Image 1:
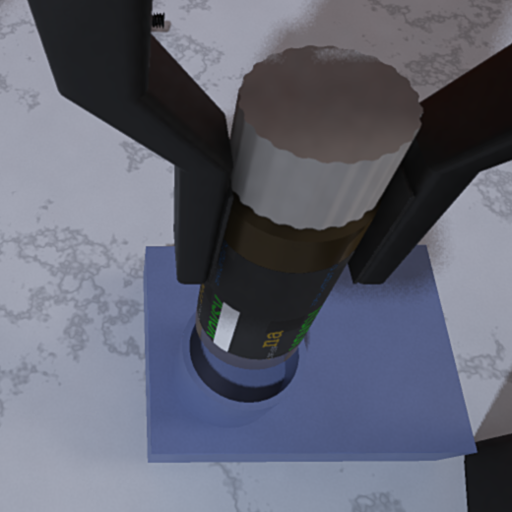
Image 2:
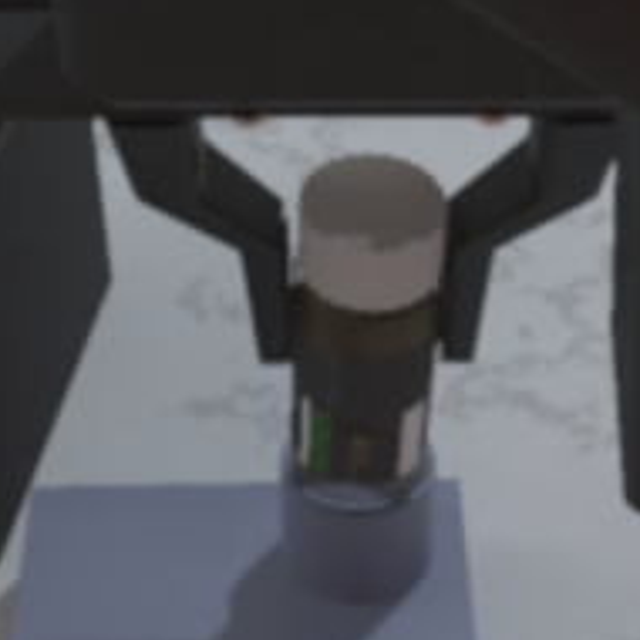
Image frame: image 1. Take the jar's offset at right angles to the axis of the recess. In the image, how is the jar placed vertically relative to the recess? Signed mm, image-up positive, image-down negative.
+4.4 mm

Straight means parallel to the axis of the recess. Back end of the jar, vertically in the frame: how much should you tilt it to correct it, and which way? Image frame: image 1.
8°, down

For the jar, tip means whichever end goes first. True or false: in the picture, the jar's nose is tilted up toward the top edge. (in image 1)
False

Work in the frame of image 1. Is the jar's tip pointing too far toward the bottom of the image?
Yes

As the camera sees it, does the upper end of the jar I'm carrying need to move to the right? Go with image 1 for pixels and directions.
Yes

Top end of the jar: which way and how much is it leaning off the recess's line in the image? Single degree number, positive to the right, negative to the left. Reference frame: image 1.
-2°
